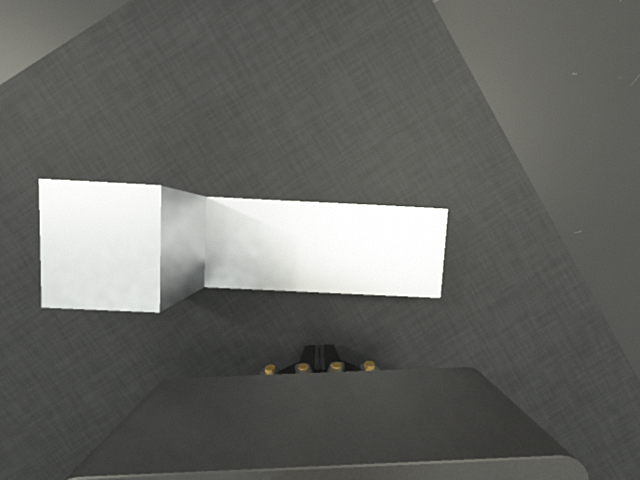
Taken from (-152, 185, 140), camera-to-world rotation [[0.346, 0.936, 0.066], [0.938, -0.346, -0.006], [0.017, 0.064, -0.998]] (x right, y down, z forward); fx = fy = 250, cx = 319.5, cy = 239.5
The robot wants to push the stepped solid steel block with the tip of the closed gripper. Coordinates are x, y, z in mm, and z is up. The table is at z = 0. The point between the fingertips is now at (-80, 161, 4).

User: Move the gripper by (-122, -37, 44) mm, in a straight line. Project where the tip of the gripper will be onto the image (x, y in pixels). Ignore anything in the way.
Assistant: (104, 151)

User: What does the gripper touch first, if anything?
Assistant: The stepped solid steel block

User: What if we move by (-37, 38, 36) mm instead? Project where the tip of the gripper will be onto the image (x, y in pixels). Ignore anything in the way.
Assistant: (377, 292)
